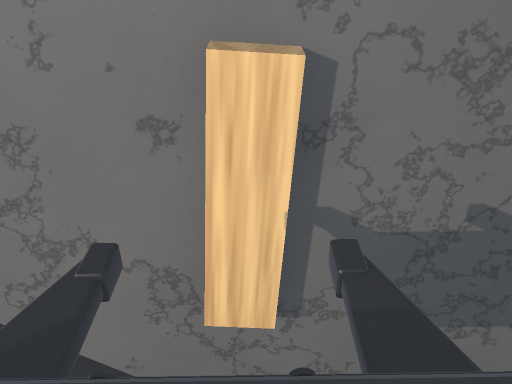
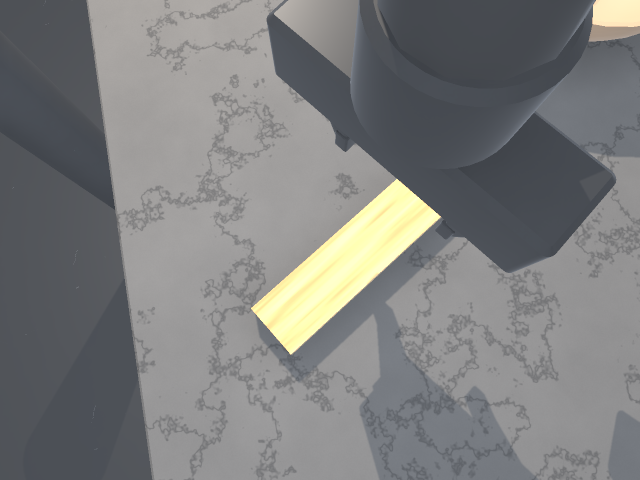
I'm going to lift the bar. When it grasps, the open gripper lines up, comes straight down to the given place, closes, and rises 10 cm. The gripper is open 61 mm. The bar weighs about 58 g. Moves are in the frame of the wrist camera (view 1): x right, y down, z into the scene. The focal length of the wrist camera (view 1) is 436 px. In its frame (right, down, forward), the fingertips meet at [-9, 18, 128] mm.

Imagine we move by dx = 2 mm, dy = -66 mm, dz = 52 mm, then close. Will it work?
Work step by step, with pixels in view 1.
Open fingertips: [165, 76] and [313, 73]
Their height above the table: 8 mm
Way in: clear.
The fingers overlap it by 10 mm from their tips.
Width at the pads: 37 mm
Once gripped, the pads press on it head-on.
Weight: about 58 g
Center of mass: [246, 204], 62 mm horizontally from the middle of where it's gripped
The pads can hold that.
Answer: Yes

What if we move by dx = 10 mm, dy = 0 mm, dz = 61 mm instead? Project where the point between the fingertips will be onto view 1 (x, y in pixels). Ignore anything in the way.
[257, 233]

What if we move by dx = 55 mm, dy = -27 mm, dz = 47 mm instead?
[369, 169]

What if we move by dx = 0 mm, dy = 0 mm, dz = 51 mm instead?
[233, 236]

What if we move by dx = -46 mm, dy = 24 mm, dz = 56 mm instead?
[125, 292]

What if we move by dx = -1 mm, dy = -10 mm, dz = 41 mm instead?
[229, 212]

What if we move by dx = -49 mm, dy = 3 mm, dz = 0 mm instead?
[59, 263]

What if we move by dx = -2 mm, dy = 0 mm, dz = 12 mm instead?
[222, 248]
